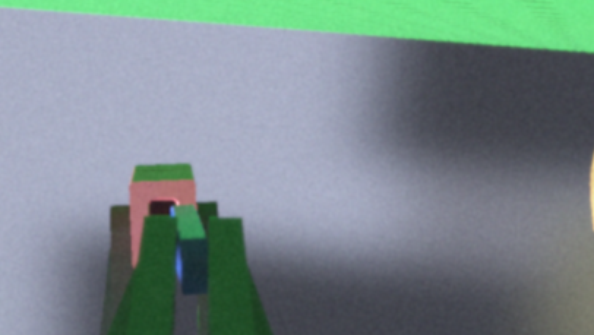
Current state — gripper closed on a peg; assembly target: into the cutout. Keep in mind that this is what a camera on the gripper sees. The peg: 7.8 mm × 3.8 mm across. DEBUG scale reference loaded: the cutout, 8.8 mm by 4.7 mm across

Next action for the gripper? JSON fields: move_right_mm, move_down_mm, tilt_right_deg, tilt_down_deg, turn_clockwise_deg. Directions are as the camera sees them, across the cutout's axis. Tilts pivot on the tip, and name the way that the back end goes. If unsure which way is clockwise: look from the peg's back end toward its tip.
{"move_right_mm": -3.2, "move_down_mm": 1.2, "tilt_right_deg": -2, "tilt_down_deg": 0, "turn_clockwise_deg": 1}
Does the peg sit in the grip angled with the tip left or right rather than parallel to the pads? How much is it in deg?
Left, 4°
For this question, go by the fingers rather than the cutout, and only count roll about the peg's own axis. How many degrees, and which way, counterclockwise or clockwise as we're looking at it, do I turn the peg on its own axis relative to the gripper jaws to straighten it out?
4 degrees clockwise
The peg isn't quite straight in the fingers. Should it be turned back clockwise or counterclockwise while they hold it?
It should be turned back clockwise, 4 degrees.
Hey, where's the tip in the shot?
(184,228)
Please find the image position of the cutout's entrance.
(164,225)
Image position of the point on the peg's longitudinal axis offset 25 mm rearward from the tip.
(194,264)
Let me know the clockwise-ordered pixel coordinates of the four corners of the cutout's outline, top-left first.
(148,200), (177,199), (179,249), (151,251)
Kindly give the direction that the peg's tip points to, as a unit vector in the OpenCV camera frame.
[-0.11, -0.18, 0.98]
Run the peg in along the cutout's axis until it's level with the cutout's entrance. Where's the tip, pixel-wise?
(183,218)
